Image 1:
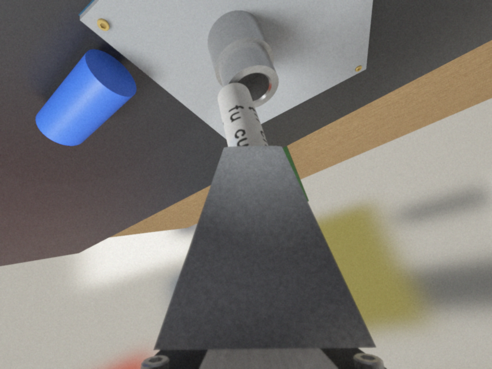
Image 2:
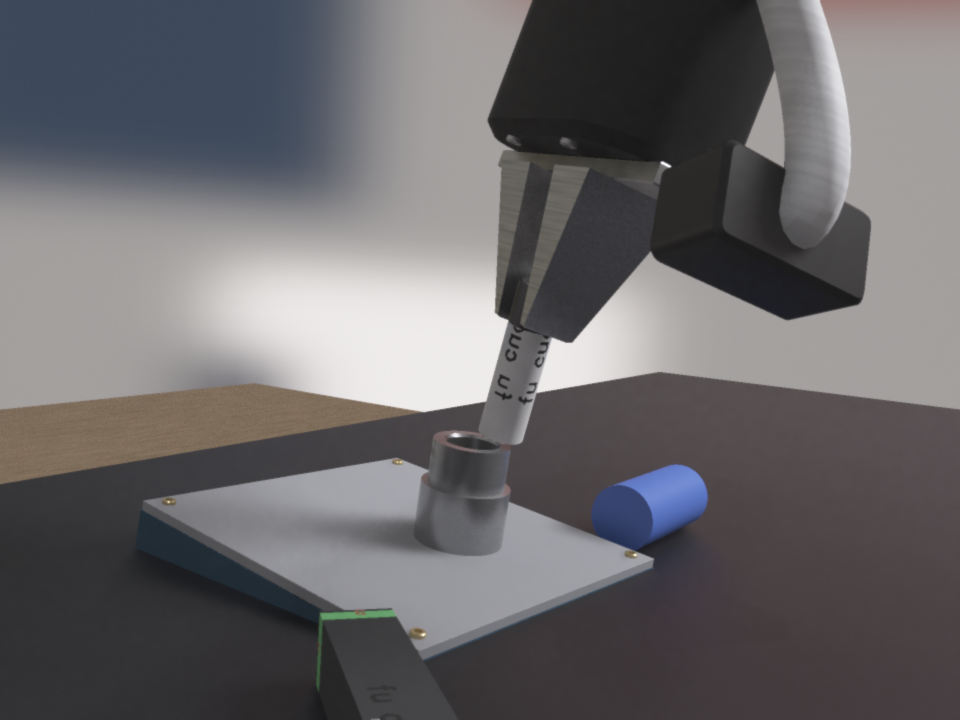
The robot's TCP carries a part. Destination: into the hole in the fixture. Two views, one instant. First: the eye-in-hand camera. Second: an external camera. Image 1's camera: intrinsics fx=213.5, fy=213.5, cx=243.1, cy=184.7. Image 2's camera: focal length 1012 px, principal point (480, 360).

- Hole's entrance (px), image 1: (252, 89)
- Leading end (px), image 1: (233, 97)
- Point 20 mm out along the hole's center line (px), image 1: (265, 125)
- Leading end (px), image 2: (500, 435)
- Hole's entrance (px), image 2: (472, 441)
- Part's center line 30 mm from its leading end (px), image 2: (525, 346)
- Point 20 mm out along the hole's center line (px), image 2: (481, 378)
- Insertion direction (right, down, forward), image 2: [-0.15, 0.97, 0.17]
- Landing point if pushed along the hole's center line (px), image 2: (499, 442)
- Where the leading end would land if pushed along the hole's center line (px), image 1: (232, 93)
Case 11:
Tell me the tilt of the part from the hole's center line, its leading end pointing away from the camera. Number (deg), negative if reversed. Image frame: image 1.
+10
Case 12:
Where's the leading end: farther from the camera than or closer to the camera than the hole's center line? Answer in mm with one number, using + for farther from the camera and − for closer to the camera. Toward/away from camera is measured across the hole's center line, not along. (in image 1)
-2.4
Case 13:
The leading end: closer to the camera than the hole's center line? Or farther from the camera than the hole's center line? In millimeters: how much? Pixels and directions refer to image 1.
Closer, 2.4 mm
